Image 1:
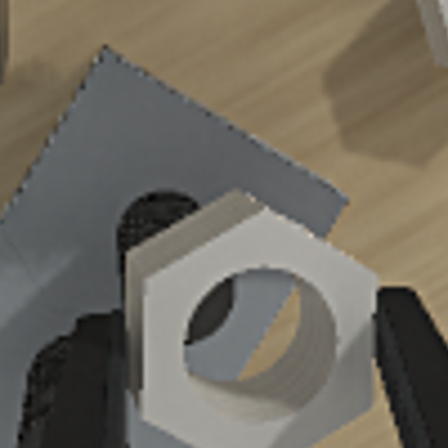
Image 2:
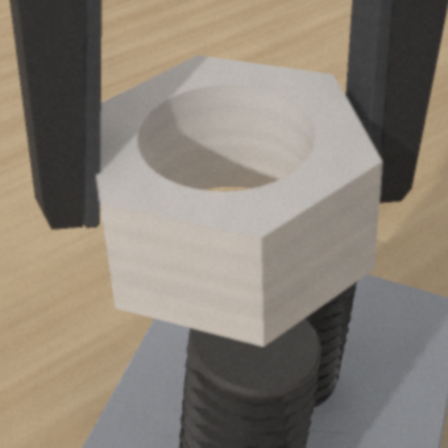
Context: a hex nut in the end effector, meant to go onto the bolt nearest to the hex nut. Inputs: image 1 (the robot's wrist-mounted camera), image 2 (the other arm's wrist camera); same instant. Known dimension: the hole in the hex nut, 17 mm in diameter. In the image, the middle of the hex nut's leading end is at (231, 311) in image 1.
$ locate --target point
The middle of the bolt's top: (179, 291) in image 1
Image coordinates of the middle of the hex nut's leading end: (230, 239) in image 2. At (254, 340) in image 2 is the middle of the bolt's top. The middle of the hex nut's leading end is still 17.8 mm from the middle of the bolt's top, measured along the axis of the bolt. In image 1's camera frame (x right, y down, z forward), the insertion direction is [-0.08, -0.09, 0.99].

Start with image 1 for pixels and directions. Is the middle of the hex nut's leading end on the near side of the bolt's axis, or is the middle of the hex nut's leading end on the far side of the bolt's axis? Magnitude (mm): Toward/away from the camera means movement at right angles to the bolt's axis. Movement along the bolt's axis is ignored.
1 mm to the near side
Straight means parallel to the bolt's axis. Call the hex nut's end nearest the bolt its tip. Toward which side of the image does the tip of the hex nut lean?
Left
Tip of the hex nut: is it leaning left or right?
Left.
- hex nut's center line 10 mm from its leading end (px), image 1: (253, 335)
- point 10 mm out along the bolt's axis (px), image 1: (185, 312)
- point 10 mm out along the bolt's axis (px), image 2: (262, 276)
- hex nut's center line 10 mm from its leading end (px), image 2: (226, 163)
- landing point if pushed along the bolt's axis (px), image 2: (218, 359)
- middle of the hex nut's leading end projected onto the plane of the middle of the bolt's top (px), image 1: (215, 274)
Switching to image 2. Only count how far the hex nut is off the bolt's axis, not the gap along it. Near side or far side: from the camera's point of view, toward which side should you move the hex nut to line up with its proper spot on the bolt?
Far side
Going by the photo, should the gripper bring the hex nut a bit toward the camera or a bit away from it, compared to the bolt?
A bit away from the camera, 4 mm.
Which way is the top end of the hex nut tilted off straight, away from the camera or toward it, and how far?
Toward the camera, 2.9 degrees
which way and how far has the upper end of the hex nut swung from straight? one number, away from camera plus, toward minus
-2.9°
